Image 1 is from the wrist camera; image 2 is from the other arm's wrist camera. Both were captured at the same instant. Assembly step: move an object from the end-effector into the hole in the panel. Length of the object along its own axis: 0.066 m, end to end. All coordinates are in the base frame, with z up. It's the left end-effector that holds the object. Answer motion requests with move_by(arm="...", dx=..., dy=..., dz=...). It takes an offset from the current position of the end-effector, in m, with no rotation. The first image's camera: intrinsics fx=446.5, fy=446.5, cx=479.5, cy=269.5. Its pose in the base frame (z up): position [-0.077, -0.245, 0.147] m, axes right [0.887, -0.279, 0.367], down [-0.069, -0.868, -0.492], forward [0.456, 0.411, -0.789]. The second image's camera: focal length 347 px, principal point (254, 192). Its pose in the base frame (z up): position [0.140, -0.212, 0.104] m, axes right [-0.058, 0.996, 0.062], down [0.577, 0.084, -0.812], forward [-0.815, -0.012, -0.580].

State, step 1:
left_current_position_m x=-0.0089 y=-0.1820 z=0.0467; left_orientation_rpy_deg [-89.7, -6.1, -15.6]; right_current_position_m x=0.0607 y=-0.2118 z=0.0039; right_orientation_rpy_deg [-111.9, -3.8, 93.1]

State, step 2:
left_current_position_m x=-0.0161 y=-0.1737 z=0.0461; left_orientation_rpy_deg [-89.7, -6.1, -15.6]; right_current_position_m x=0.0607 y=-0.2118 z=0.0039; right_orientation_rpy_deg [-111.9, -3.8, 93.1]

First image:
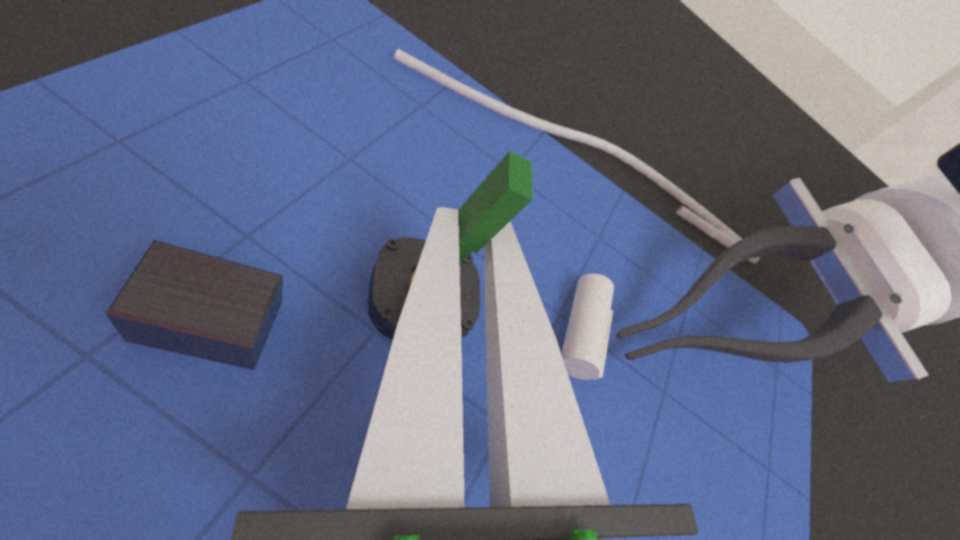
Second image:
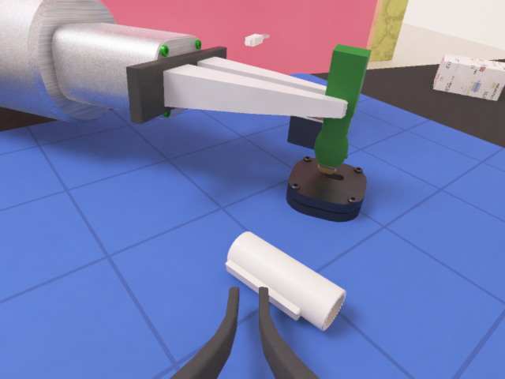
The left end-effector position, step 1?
x=-0.0089 y=-0.1820 z=0.0467
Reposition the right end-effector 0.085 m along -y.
move_by(arm="right", dx=0.0000, dy=-0.0850, dz=0.0000)
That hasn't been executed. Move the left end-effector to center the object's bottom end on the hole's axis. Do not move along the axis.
move_by(arm="left", dx=0.0028, dy=0.0044, dz=0.0000)
